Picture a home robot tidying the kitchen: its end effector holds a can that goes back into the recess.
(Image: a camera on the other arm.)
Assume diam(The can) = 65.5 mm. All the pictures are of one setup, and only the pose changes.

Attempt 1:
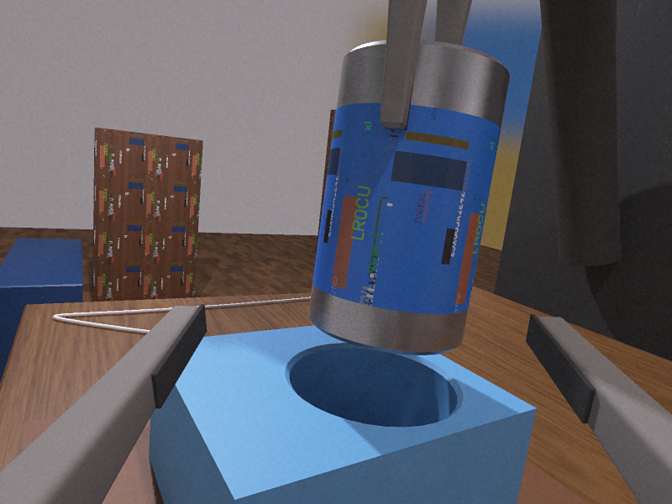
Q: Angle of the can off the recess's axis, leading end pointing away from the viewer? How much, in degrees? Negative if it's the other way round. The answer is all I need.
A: -4

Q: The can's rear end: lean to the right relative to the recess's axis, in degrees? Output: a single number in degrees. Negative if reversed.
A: 1
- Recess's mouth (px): (373,377)

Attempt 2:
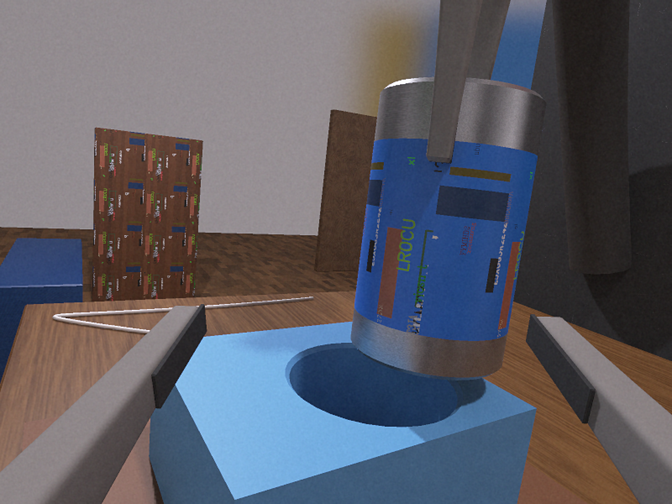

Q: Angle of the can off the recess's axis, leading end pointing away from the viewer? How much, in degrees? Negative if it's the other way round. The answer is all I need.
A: -3

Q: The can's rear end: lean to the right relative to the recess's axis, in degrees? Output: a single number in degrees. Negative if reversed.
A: 0
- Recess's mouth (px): (373,377)

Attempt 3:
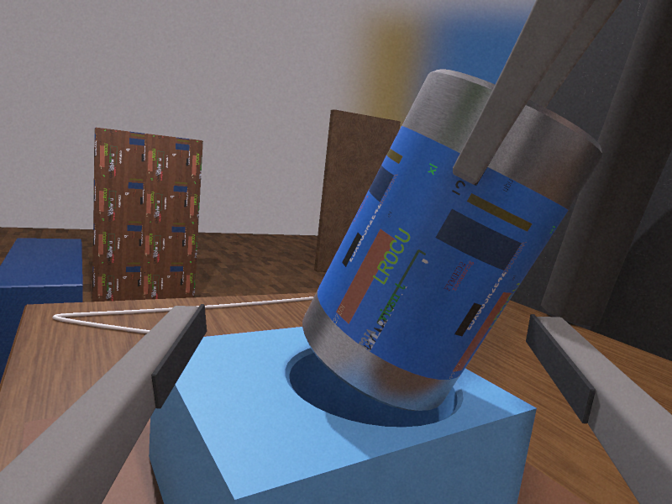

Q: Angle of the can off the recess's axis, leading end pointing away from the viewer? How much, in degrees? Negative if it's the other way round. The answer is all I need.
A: 4

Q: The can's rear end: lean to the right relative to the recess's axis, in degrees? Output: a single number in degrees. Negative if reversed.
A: 20
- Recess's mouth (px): (373,377)

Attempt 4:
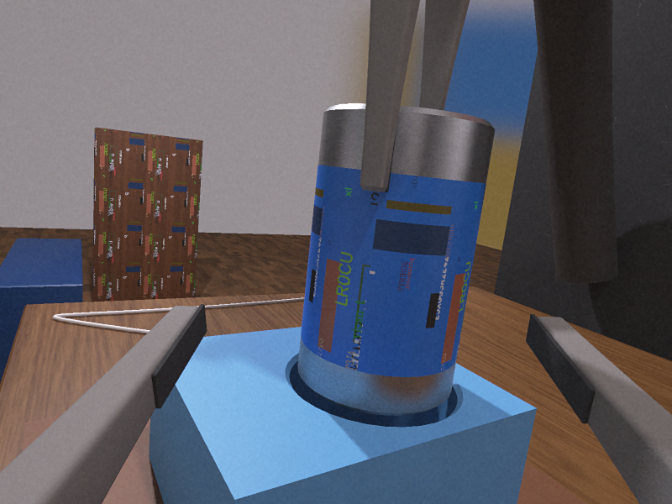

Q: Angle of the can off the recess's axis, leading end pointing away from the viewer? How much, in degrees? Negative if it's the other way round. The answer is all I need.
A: 0

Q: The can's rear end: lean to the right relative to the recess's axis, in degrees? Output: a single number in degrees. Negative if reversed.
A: 0
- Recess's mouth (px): (373,377)

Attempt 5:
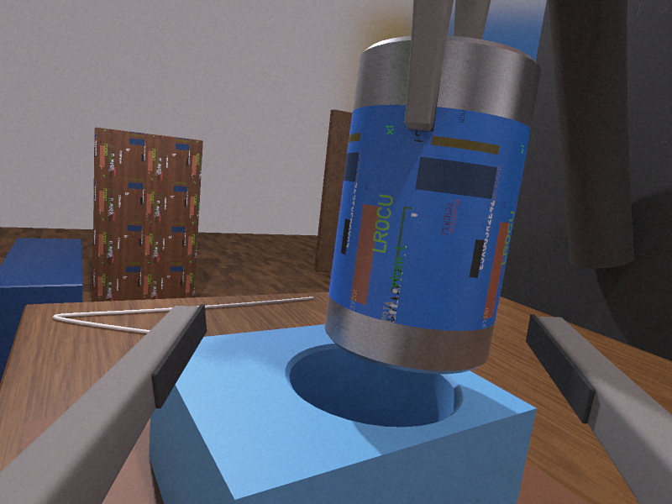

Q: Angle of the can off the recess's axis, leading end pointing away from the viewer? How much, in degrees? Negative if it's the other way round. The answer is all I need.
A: -2

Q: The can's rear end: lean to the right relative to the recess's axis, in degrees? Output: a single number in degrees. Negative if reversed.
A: 1
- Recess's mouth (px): (373,377)

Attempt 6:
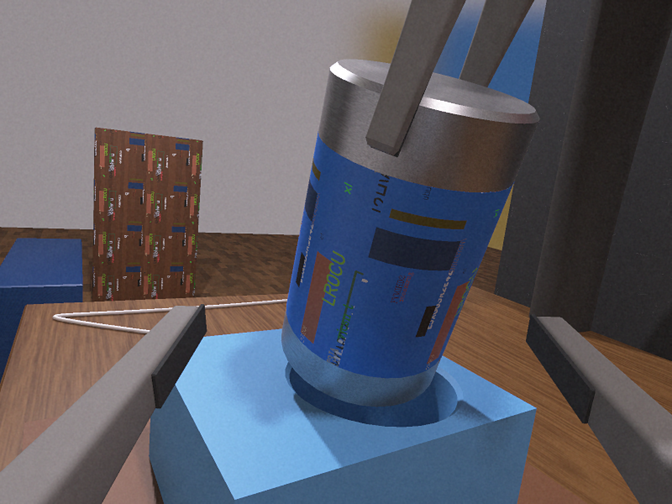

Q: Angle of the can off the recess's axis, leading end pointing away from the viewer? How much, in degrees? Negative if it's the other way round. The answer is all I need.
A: 18

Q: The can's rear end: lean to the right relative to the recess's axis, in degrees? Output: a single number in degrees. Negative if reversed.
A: 8
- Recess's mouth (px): (373,377)

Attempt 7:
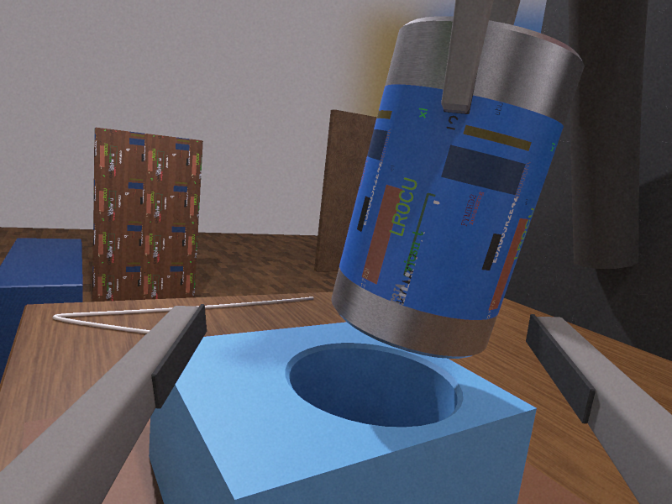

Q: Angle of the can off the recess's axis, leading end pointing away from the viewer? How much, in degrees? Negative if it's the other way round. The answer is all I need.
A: 2

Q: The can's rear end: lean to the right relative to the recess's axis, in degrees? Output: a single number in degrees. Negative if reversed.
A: 8
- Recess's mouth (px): (373,377)

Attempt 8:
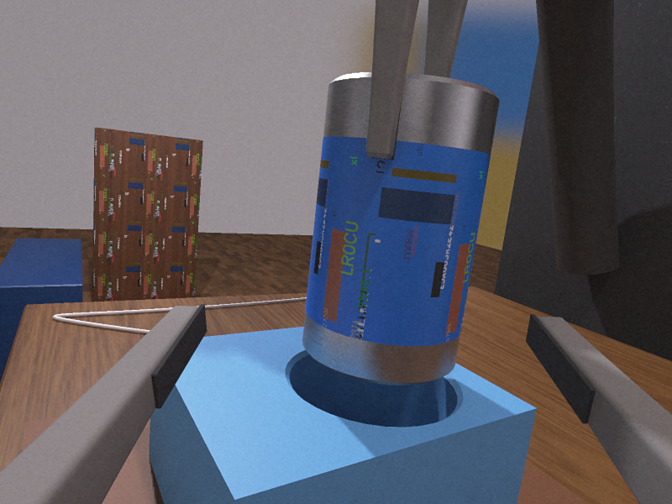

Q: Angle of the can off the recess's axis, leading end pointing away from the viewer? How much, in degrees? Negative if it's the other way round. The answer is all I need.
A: 0

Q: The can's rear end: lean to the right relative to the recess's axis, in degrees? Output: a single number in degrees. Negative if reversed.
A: 0
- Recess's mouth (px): (373,377)
